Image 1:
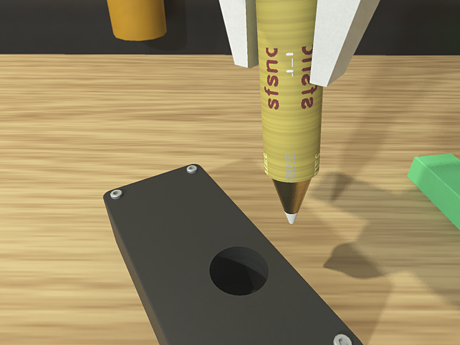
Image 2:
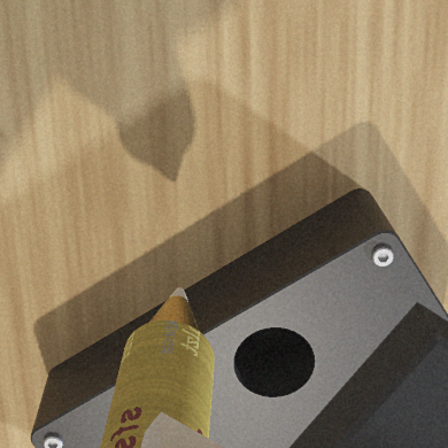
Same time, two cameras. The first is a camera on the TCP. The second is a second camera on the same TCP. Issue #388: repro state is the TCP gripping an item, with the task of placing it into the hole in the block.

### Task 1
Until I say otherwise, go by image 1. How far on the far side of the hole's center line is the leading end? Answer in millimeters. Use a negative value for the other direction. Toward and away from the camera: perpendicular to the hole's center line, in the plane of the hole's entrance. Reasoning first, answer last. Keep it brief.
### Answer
Image 1: leading end at [291, 222], hole at [239, 269]
Image 2: leading end at [179, 290], hole at [274, 362]
Let g be the gap along the axis, d the offset away from image 1's camera, and s the offset to the right in image 1
s ≈ 17.0 mm
In image 1 it looks 18.4 mm out along the axis: 0.61 g + 0.79 d - 0.1 s = 18.4
In image 2 it looks -19.9 mm out along the axis: 0.55 g - 0.26 d - 0.79 s = -19.9
Solving: g = 0.2 mm, d = 25.3 mm
Answer: 25.3

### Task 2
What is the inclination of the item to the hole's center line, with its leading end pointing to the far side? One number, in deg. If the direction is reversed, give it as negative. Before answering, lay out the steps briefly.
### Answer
Leading end at [291, 222]
50 mm back along its center line: [291, 98]
If it were straight, that would be at [309, 102]
The difference has a component of 4.9 px to the far side
At about 1.34 px/mm, that's 4.9 / 1.34 = 3.7 mm
Its back end leans asin(3.7 / 50) = 4° that way, so its leading end points to the near side
Answer: -4

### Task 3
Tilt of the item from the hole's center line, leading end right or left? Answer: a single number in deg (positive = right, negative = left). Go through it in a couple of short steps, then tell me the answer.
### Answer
Leading end at [291, 222]
50 mm back along its center line: [291, 98]
If it were straight, that would be at [309, 102]
The difference has a component of 18.6 px left
At about 3.32 px/mm, that's 18.6 / 3.32 = 5.6 mm
Its back end leans asin(5.6 / 50) = 6° that way, so its leading end points right
Answer: 6

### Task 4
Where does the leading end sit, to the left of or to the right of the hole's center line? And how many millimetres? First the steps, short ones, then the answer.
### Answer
Leading end at [291, 222], hole at [239, 269]
Gap along the axis ≈ 0.3 mm
Pushed straight in, it lands at [291, 222]
Its miss has a component of 47.3 px right
Scale that way ≈ 2.78 px/mm
Offset = 47.3 / 2.78 = 17.0 mm
Answer: Right, 17.0 mm

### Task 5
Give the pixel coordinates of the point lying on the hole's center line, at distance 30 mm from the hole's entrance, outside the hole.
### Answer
[240, 202]

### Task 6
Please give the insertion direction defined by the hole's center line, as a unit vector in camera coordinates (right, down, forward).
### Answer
[0.00, 0.81, 0.59]

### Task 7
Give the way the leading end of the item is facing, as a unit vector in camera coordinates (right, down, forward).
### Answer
[0.10, 0.85, 0.51]

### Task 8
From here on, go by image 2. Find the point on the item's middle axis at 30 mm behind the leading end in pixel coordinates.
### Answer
[166, 374]

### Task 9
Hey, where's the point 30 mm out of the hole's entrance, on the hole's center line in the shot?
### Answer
[290, 444]

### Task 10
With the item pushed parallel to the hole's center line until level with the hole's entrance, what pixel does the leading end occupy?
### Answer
[179, 290]

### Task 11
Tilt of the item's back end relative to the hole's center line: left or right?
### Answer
Left

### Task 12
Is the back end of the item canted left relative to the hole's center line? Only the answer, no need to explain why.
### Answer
Yes
